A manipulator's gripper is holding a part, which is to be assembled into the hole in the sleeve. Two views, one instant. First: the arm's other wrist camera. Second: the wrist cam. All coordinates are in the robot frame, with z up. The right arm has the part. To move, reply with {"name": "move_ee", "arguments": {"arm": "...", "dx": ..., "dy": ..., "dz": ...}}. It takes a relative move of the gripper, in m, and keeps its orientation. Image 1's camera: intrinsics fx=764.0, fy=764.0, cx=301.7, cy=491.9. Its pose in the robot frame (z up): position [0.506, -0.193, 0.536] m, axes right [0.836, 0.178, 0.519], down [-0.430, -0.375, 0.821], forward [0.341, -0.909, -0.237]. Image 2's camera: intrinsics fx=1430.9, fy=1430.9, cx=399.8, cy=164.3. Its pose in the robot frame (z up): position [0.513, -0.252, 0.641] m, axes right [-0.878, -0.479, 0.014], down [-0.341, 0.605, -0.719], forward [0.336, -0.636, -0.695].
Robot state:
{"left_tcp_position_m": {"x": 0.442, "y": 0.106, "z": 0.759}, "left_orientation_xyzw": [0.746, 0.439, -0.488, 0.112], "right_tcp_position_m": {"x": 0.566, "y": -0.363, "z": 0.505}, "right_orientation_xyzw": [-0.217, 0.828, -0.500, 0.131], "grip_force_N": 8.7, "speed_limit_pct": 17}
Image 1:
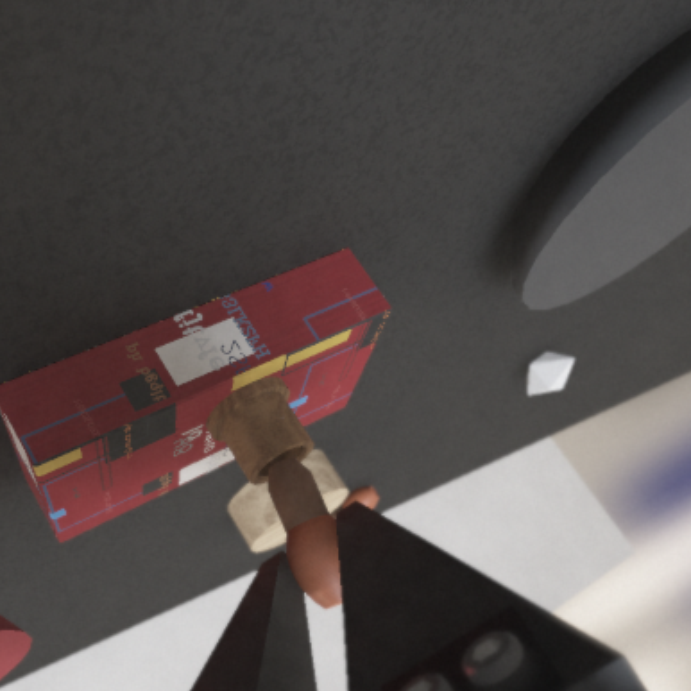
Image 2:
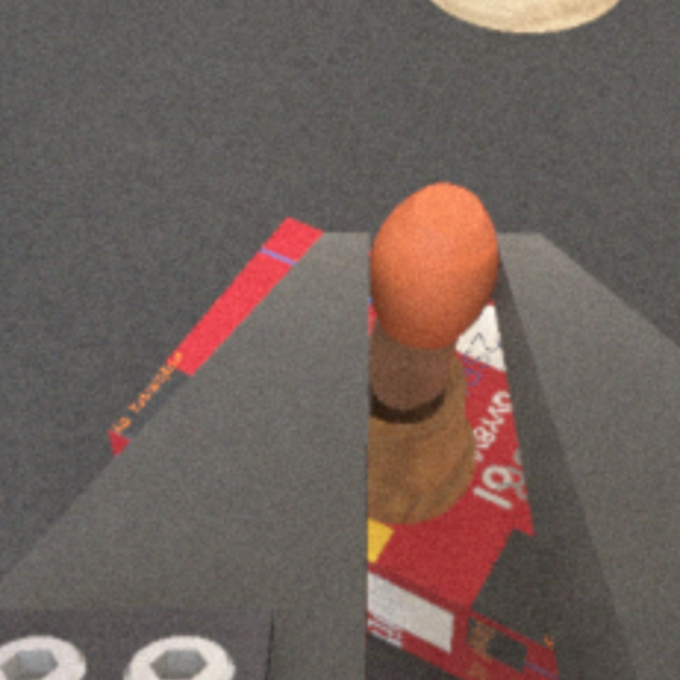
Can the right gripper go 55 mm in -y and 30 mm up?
{"name": "move_ee", "arguments": {"arm": "right", "dx": 0.000, "dy": -0.055, "dz": 0.030}}
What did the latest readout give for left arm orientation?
[0.746, 0.439, -0.488, 0.112]
